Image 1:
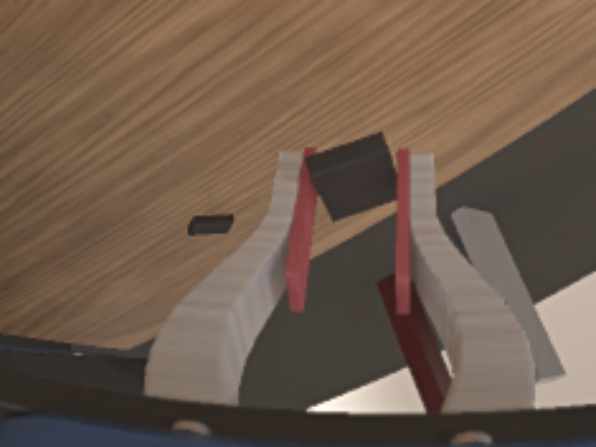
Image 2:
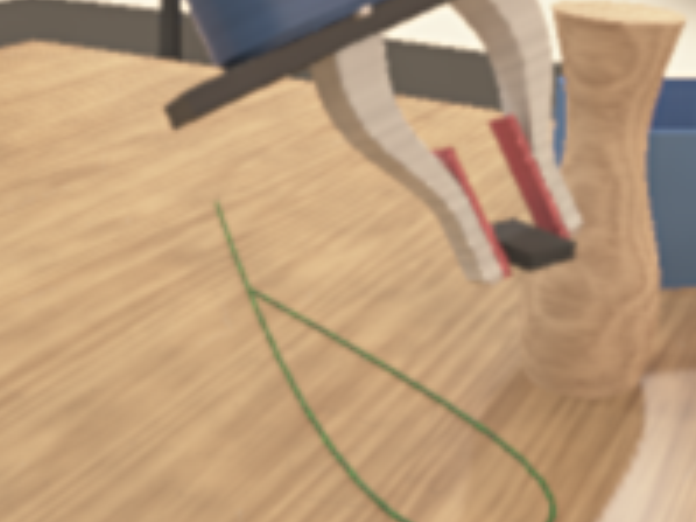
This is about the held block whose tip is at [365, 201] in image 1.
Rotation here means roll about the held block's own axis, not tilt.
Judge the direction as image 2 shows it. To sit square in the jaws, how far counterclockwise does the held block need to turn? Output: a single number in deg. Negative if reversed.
19

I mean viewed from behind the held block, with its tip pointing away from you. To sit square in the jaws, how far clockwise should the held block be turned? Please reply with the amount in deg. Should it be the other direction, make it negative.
19
